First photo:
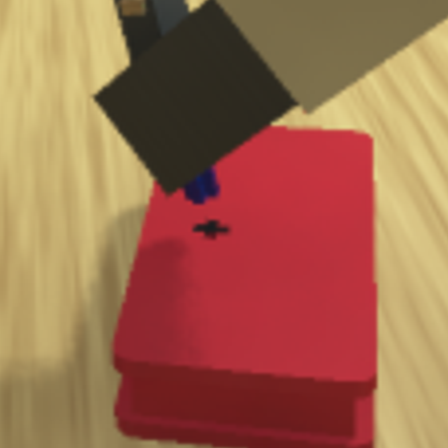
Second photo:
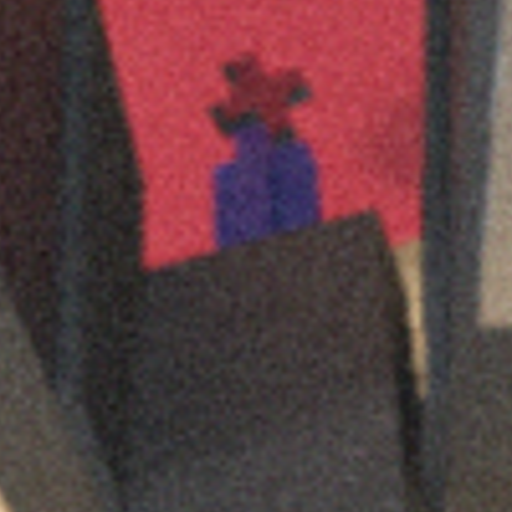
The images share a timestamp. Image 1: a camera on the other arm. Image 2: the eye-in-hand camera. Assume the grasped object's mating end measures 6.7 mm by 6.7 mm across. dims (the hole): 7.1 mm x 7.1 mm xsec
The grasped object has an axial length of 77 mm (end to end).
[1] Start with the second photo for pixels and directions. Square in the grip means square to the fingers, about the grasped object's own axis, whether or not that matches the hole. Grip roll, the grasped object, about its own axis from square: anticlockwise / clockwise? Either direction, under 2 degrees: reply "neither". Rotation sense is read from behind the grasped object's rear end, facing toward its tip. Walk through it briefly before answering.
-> Across its tip, its midline runs from (217,177) to (314,151)
Square in the fingers, that would run from (214,166) to (316,162)
So it's rolled about 16° anticlockwise
=> Anticlockwise

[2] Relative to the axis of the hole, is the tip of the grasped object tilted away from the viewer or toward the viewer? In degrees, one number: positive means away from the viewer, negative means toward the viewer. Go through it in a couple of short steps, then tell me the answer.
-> If it were straight, the grasped object would be seen about 25° from end-on
It's seen about 36° from end-on
Its rear end leans 36 - 25 = 11° away from the viewer, so its tip points toward the viewer
=> -11

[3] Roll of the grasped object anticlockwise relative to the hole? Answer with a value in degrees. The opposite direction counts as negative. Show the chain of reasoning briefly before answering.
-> Across its tip, its midline runs from (217,177) to (314,151)
Matched to the hole, that would run from (220,184) to (310,144)
So it's rolled about 10° clockwise
=> -10

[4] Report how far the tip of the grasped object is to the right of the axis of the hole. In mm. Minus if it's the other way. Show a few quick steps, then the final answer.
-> Tip at (265,164), hole at (260,102)
Gap along the axis ≈ 7.4 mm
Pushed straight in, it lands at (273,119)
Its miss has a component of 15.5 px to the right
Scale that way ≈ 14.77 px/mm
Offset = 15.5 / 14.77 = 1.0 mm
=> +1.0

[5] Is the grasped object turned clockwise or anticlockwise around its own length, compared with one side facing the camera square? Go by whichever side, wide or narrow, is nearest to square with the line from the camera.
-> Anticlockwise

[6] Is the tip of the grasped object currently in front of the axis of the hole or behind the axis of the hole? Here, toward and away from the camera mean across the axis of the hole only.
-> Behind

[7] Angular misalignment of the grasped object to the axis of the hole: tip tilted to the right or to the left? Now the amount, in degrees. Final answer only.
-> Left, 7 degrees

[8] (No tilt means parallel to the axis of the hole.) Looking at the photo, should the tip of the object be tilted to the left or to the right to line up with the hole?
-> To the right.
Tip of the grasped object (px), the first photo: (203,196)
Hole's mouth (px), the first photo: (211,228)
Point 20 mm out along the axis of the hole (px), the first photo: (209,139)
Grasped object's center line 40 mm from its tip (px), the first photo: (154,12)
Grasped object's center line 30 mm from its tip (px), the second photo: (280,467)
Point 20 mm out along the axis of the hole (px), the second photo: (237,230)
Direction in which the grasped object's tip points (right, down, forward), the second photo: [-0.07, -0.69, 0.72]
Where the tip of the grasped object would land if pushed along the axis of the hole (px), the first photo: (203,229)
